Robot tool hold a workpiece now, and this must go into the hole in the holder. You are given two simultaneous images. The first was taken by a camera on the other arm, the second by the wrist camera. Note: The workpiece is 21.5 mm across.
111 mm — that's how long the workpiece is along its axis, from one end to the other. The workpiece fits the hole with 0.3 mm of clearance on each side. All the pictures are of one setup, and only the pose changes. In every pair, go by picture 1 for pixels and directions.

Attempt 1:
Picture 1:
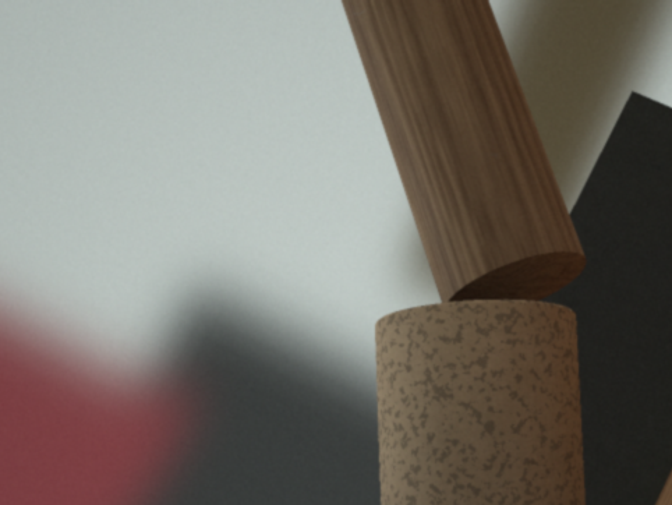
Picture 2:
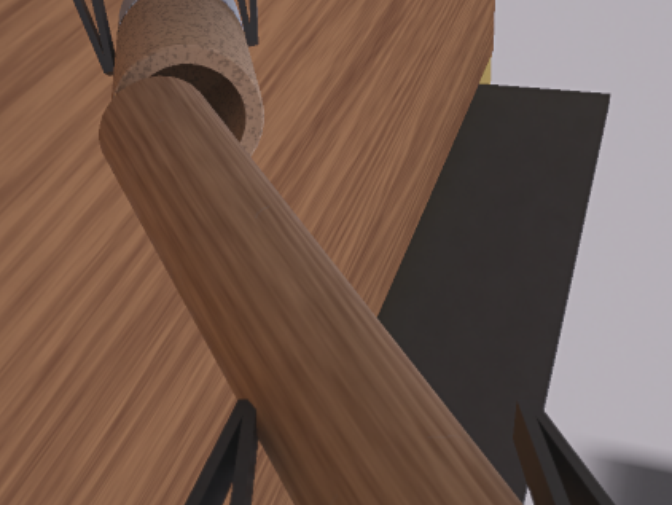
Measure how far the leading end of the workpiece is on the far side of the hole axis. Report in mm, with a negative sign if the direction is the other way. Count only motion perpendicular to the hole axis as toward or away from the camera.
-0.7
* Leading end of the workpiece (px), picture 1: (515, 287)
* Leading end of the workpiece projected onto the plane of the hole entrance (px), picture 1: (516, 316)

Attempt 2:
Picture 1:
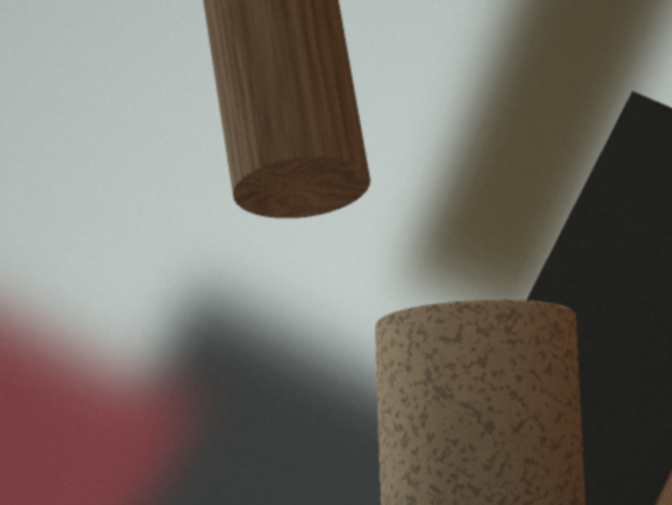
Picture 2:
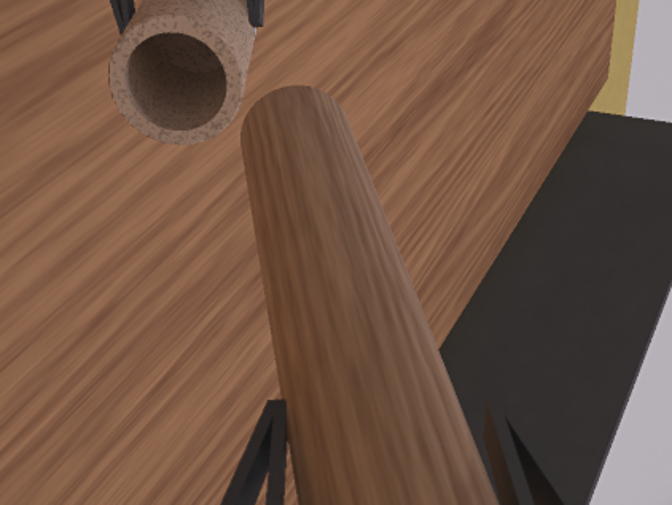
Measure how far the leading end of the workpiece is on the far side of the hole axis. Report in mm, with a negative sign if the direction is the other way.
7.8
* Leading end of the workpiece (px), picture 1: (302, 190)
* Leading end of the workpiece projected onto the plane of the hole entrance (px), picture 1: (307, 334)

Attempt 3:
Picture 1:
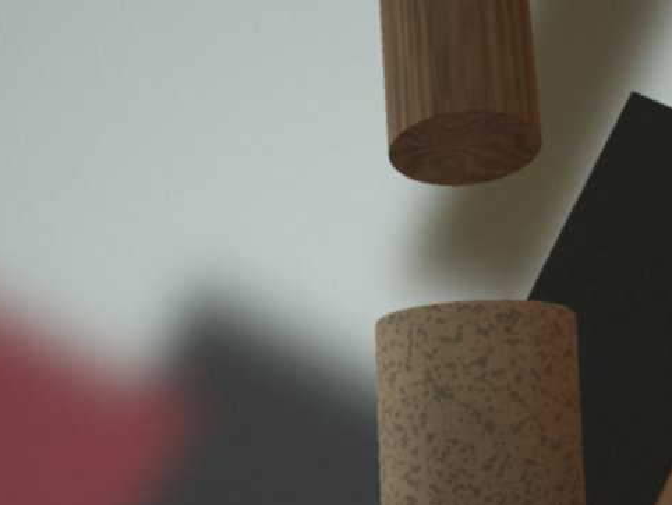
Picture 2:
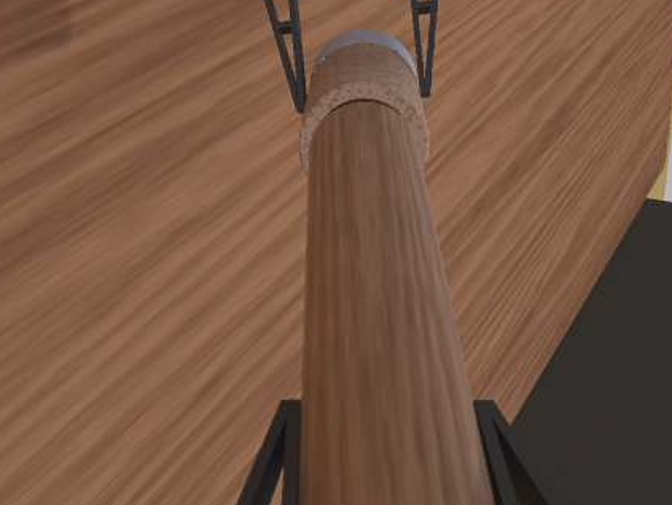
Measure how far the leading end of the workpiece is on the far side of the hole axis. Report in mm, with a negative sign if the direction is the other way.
-6.4
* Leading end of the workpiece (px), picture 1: (464, 151)
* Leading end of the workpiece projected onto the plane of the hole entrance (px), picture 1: (471, 311)

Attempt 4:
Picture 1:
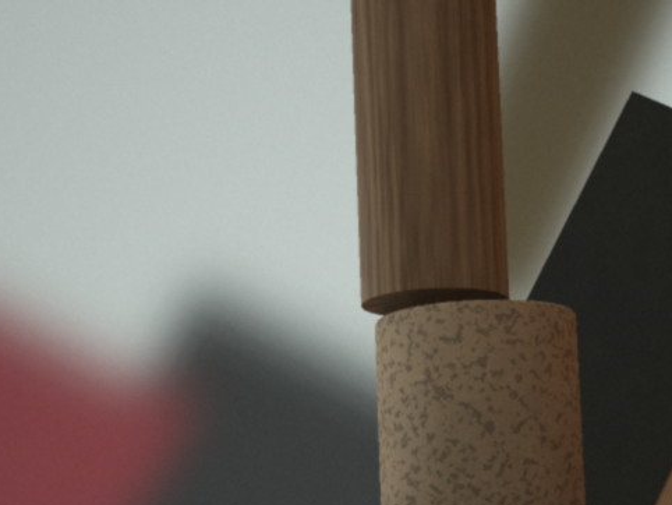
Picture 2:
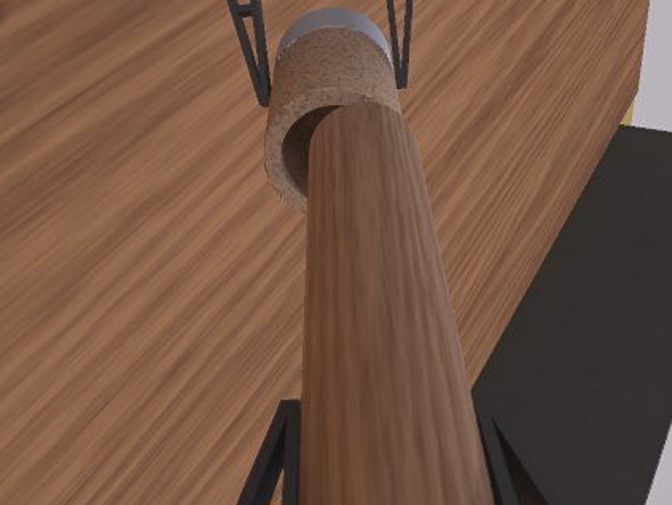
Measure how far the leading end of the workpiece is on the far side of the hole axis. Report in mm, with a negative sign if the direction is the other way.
-1.2
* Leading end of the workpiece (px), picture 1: (435, 304)
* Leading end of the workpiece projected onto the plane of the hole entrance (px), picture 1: (435, 320)

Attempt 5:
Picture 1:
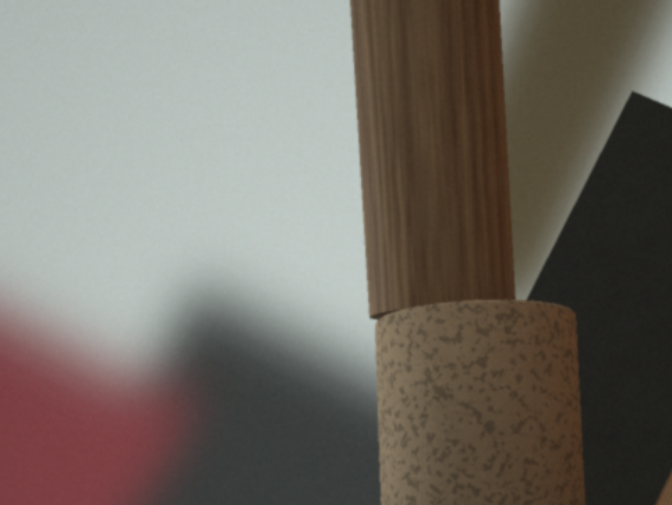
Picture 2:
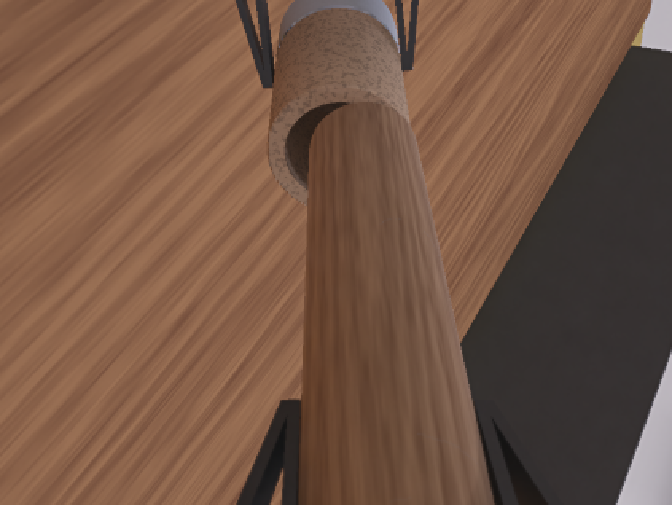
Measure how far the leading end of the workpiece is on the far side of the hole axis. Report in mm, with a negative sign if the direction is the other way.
0.0
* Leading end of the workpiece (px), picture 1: (442, 313)
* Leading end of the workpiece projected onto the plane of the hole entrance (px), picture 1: (442, 321)

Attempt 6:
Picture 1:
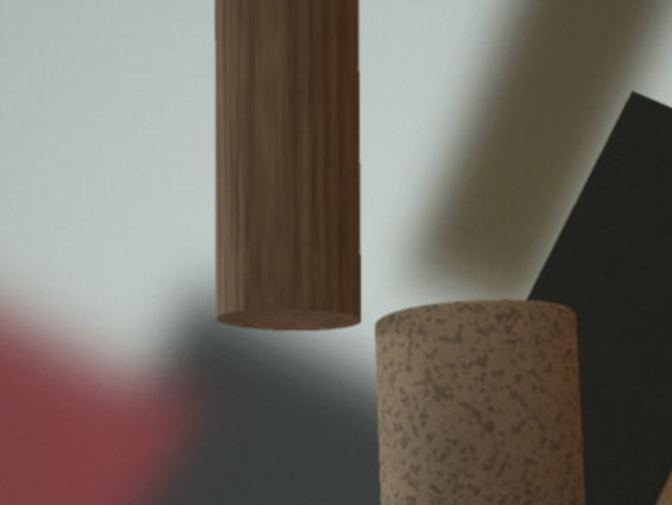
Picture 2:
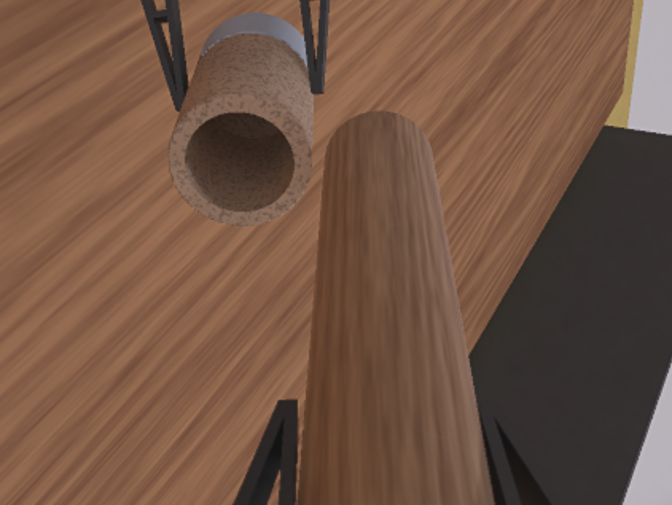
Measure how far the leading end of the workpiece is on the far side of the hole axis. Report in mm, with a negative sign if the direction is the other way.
4.8
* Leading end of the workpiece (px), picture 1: (289, 320)
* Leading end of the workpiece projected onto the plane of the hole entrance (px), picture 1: (289, 331)
